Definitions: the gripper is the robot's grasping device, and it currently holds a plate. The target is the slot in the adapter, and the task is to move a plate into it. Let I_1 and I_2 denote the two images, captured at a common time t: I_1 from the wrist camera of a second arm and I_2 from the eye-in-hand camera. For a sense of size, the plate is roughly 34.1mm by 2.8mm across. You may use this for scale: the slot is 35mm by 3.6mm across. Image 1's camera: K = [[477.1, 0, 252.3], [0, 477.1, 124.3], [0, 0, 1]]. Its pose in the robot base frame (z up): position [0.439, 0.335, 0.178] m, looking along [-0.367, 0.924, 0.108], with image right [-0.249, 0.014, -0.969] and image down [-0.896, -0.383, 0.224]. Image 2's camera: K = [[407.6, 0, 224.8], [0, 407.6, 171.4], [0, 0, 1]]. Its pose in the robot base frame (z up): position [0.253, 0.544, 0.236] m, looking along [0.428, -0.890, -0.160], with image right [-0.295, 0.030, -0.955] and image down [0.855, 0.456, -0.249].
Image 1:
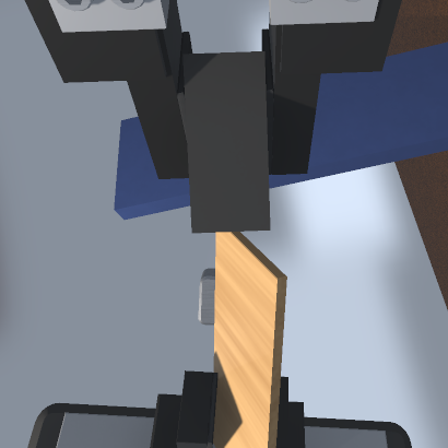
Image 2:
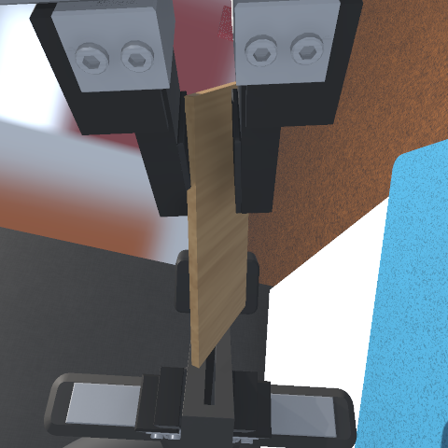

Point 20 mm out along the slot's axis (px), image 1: (238, 265)
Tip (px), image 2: (221, 332)
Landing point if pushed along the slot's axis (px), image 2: (218, 367)
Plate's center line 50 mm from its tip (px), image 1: (242, 392)
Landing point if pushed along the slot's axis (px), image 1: (246, 194)
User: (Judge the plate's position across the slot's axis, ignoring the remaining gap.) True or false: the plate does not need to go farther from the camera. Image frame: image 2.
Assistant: True
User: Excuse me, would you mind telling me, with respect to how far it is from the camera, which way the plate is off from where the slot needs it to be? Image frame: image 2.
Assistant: Too far from the camera
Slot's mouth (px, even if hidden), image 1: (236, 194)
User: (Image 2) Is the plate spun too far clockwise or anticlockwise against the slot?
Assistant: clockwise
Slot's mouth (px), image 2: (210, 368)
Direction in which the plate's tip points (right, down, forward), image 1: [0.04, -0.96, -0.28]
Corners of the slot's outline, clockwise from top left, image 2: (206, 339), (216, 340), (215, 405), (203, 404)
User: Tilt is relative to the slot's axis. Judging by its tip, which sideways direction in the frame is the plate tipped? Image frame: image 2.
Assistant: Right
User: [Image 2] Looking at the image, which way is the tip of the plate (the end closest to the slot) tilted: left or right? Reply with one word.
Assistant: right
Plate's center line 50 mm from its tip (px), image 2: (222, 205)
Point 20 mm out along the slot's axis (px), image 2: (214, 317)
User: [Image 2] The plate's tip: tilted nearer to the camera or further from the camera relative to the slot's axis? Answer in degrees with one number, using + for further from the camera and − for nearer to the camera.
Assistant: 11
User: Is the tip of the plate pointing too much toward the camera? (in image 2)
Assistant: No
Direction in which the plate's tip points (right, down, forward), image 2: [-0.01, 0.93, 0.36]
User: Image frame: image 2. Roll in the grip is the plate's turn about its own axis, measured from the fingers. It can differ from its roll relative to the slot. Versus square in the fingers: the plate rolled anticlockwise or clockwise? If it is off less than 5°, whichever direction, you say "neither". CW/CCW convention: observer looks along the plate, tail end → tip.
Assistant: Clockwise
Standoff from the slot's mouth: 13.6 mm
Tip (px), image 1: (248, 243)
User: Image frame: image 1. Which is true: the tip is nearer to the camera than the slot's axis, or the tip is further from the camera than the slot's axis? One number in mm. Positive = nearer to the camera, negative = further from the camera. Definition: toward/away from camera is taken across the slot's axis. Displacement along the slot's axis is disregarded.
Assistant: 1.0
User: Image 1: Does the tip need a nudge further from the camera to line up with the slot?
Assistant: Yes
